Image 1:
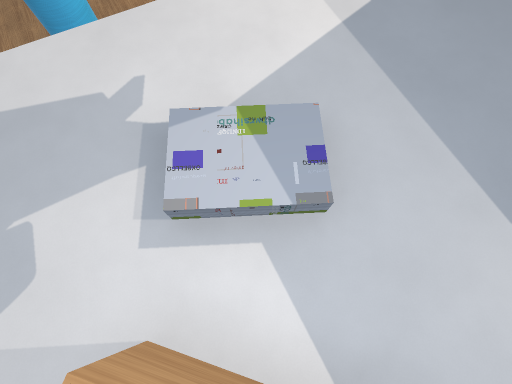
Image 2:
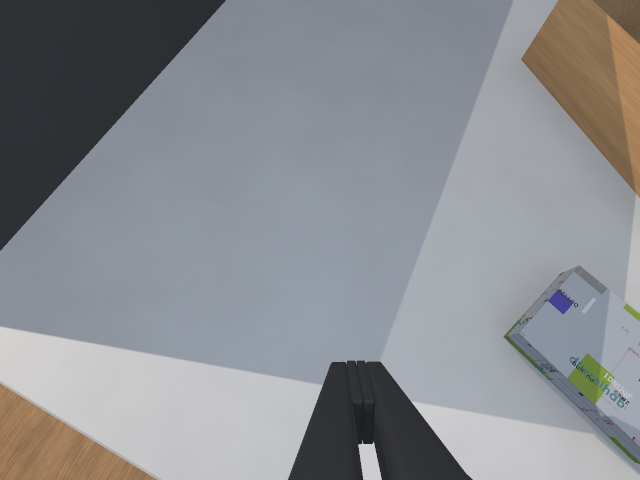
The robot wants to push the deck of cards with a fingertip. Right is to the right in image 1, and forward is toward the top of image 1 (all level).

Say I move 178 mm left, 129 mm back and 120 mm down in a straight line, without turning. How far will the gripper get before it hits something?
All the way
